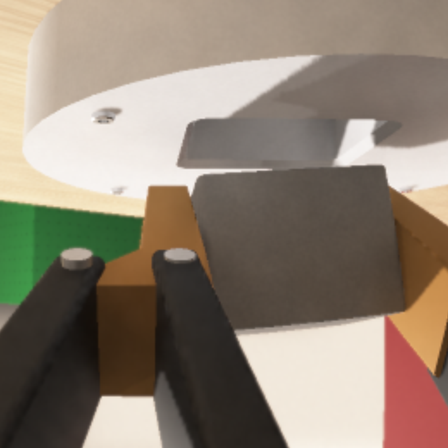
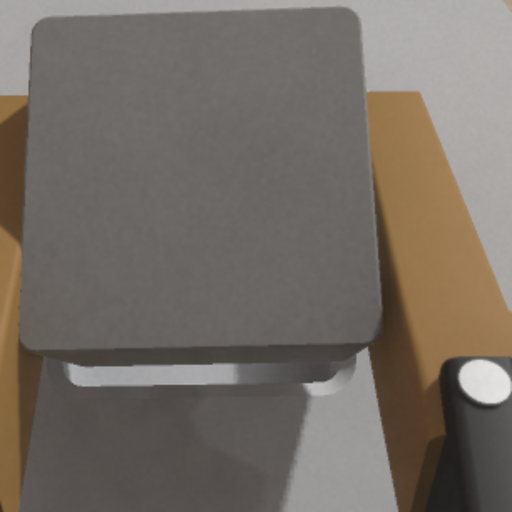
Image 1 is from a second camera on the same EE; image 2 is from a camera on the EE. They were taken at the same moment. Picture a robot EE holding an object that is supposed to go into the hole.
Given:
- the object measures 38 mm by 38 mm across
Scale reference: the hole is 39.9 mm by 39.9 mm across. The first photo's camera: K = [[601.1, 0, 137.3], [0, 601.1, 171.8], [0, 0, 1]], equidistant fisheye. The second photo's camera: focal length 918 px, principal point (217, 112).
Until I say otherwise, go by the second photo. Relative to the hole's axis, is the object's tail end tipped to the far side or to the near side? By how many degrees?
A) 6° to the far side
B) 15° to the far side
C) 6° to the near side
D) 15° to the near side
C
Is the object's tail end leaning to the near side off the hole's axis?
yes
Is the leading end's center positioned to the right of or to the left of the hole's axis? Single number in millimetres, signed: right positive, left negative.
1
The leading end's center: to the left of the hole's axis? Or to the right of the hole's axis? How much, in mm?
right, 1 mm
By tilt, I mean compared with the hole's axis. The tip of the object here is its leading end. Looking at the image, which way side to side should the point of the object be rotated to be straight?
Left
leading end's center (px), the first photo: (275, 195)
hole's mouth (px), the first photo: (279, 147)
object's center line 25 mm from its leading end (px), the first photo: (287, 310)
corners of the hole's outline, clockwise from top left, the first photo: (199, 120), (397, 123), (336, 167), (183, 167)
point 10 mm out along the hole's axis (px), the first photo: (281, 192)
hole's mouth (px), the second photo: (200, 244)
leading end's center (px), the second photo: (210, 222)
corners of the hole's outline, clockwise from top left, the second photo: (73, 123), (325, 120), (343, 380), (59, 384)
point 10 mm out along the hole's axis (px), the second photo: (200, 224)
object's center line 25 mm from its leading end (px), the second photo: (198, 178)
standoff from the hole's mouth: 11 mm
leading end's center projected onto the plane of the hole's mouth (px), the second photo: (210, 243)
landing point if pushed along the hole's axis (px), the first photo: (273, 148)
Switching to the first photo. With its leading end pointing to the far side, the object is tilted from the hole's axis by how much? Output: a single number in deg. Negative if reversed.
5
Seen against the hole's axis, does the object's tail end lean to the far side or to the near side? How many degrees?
near side, 5°
